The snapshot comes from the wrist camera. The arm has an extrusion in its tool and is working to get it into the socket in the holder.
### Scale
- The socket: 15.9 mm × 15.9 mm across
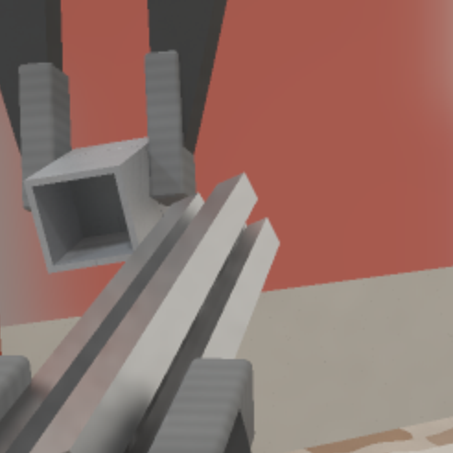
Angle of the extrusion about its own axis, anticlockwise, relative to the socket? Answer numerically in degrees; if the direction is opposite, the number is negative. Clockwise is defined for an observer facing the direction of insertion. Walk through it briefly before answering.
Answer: Across its tip, its midline runs from (208, 188) to (244, 258)
Matched to the socket, that would run from (217, 185) to (234, 260)
So it's rolled about 15° anticlockwise
So: 15
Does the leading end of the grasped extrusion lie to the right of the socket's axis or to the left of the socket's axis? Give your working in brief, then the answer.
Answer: Tip at (226, 223), socket at (83, 220)
Gap along the axis ≈ 3.8 mm
Pushed straight in, it lands at (229, 218)
Its miss has a component of 146.5 px to the right
Scale that way ≈ 5.24 px/mm
Offset = 146.5 / 5.24 = 28.0 mm
So: right
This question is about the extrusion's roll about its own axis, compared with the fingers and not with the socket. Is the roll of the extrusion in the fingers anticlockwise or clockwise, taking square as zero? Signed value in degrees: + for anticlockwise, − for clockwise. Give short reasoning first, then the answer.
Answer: Across its tip, its midline runs from (208, 188) to (244, 258)
Square in the fingers, that would run from (225, 184) to (227, 261)
So it's rolled about 25° anticlockwise
So: 25
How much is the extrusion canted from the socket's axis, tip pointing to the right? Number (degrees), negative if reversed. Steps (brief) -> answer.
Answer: Tip at (226, 223)
50 mm back along its center line: (168, 322)
If it were straight, that would be at (169, 313)
The difference has a component of 1.8 px to the left
At about 7.01 px/mm, that's 1.8 / 7.01 = 0.3 mm
Its rear end leans asin(0.3 / 50) = 0° that way
So: 0
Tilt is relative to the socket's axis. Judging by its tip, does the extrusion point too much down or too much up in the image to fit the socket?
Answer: up
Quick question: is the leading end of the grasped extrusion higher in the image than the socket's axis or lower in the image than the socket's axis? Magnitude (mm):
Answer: higher, 0.3 mm
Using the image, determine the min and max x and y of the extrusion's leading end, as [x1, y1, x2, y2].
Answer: [172, 172, 279, 273]
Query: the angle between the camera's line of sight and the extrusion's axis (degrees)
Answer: 19 degrees
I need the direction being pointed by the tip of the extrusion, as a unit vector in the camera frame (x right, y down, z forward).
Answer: [-0.01, -0.31, 0.95]
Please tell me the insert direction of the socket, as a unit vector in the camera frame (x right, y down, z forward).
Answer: [-0.01, -0.28, 0.96]
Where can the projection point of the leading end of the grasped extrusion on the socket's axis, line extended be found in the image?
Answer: (77, 225)
